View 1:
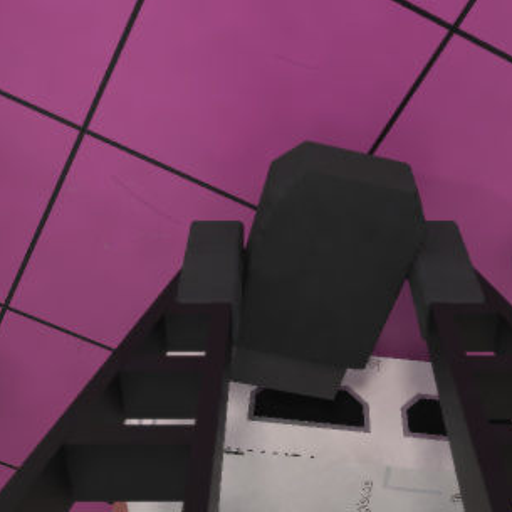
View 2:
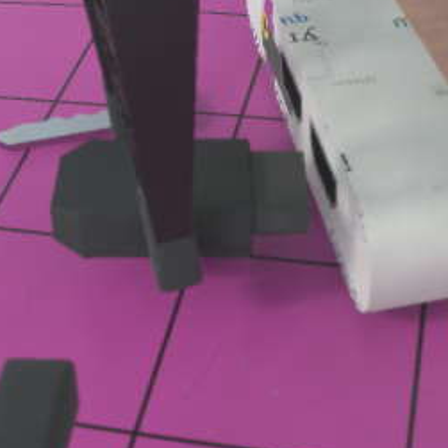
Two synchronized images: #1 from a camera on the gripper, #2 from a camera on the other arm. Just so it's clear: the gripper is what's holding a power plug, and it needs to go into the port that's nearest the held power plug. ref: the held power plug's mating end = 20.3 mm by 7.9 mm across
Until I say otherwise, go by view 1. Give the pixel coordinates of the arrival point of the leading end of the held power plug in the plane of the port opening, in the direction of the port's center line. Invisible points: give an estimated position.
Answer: (278, 392)
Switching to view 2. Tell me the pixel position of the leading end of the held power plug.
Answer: (306, 196)
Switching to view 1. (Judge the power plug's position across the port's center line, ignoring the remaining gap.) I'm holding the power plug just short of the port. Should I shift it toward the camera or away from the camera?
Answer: I should shift it toward the camera.
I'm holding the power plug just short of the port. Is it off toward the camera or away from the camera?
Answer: It's off away from the camera.
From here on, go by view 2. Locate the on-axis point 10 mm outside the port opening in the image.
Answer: (274, 173)
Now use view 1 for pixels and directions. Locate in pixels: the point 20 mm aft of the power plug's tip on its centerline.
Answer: (308, 299)
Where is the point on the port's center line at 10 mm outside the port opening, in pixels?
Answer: (315, 365)
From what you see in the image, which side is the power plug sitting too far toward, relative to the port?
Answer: The left
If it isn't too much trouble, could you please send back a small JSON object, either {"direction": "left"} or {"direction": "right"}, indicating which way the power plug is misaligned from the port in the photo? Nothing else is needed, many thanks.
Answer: {"direction": "left"}
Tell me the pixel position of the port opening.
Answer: (309, 403)
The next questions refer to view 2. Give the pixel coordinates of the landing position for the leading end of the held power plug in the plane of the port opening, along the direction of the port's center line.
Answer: (330, 192)
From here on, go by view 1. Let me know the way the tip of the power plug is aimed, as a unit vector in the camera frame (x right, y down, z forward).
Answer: [-0.25, 0.83, 0.49]
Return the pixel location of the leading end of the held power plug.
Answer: (280, 373)
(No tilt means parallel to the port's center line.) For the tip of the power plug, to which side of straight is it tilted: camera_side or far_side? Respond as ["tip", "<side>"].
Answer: ["tip", "far_side"]
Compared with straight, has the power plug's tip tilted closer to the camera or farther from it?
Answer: Farther from the camera.
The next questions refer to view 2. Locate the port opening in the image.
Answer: (322, 166)
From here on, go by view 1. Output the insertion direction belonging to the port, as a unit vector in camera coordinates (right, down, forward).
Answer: [-0.09, 0.89, 0.45]
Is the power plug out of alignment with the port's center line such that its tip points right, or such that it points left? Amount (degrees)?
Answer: 10 degrees left
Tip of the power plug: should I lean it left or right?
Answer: Right.
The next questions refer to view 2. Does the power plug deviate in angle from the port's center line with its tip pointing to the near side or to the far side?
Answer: Near side
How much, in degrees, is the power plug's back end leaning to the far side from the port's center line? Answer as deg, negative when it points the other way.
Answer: 5
